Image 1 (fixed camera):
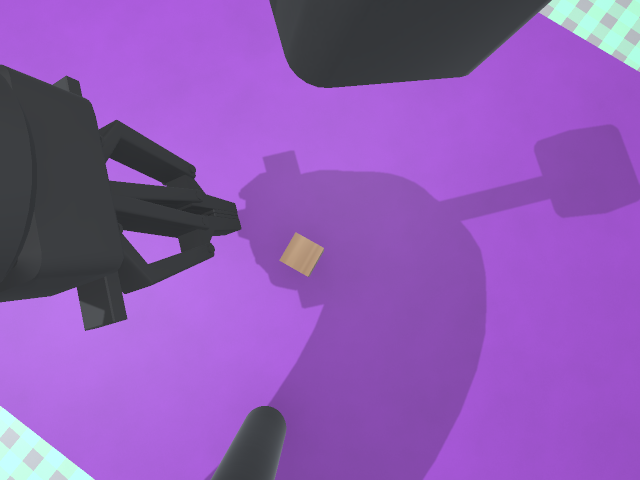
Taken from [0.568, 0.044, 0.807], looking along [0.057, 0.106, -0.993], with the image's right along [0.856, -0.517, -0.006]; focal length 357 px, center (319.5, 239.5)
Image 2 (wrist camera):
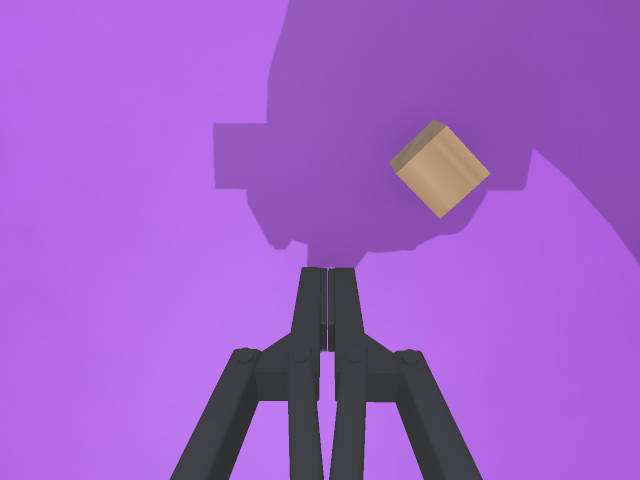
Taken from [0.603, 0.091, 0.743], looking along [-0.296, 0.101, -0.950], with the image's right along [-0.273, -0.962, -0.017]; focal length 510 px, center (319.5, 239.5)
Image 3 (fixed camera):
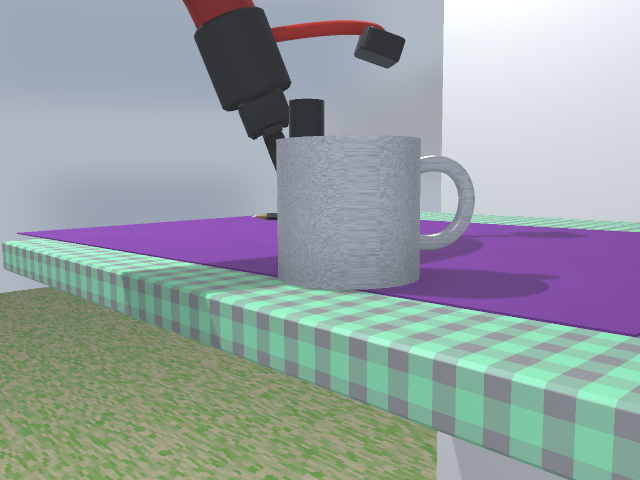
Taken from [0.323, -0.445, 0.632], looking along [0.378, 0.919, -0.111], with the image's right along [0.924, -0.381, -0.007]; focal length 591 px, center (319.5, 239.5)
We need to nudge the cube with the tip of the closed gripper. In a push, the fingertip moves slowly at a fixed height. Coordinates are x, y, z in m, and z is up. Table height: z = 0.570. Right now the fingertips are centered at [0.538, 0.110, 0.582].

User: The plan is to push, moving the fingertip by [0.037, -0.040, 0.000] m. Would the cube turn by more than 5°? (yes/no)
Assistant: yes

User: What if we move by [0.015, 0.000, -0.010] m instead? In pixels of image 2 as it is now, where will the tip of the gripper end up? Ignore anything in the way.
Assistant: [316, 232]
